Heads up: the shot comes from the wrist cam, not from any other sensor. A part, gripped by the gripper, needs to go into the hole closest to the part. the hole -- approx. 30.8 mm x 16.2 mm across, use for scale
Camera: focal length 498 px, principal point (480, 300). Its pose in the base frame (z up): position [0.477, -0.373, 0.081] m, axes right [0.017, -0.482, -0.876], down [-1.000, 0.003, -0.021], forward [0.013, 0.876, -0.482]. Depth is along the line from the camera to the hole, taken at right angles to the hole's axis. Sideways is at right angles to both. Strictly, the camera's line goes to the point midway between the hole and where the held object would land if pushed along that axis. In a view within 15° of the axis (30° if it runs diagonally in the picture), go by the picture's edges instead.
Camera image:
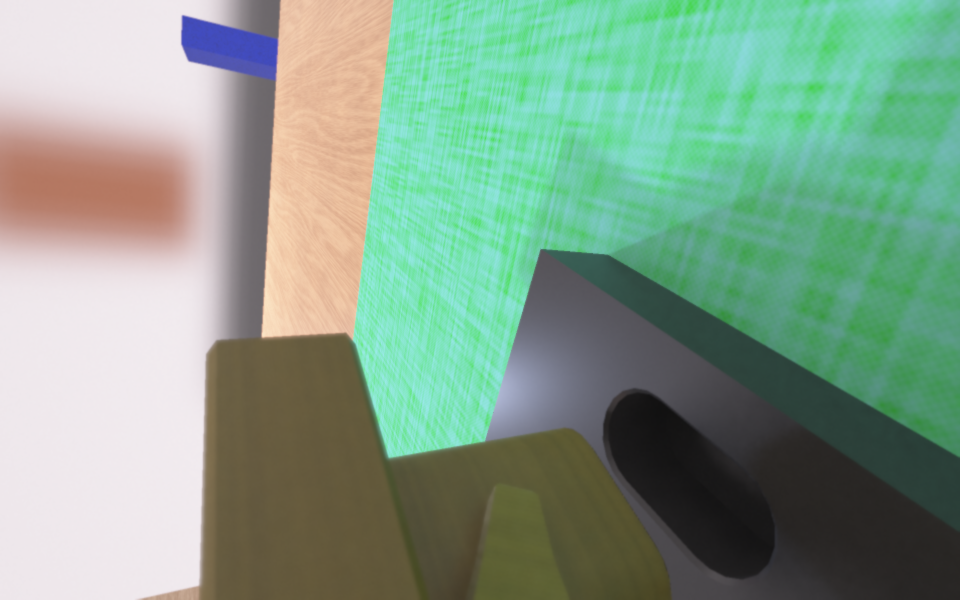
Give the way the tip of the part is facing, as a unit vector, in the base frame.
[0.05, -0.04, -1.00]
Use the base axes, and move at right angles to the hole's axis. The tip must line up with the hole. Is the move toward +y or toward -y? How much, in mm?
-y, 2 mm
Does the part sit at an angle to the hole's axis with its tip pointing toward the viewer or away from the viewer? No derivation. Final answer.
Toward
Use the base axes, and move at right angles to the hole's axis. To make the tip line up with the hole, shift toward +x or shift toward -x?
+x
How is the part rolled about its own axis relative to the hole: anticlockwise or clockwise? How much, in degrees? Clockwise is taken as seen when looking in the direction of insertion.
Clockwise, 12 degrees
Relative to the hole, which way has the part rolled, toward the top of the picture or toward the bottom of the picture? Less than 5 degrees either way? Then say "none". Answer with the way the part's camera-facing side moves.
Down
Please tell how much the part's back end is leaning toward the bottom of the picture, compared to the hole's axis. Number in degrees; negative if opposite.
1
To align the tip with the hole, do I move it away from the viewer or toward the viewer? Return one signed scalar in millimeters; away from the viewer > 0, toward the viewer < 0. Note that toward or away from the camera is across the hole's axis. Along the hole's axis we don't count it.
-4
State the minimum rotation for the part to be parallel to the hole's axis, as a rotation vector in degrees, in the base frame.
[2, 3, 0]
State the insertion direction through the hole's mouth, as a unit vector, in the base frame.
[0.00, 0.00, -1.00]
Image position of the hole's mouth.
(674, 476)
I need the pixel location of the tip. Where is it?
(605, 517)
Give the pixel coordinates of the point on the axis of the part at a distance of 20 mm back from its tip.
(478, 553)
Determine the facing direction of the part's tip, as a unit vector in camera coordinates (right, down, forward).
[0.90, -0.03, 0.44]
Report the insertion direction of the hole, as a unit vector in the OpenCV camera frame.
[0.88, 0.02, 0.48]
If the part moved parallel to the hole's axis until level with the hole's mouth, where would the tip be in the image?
(662, 503)
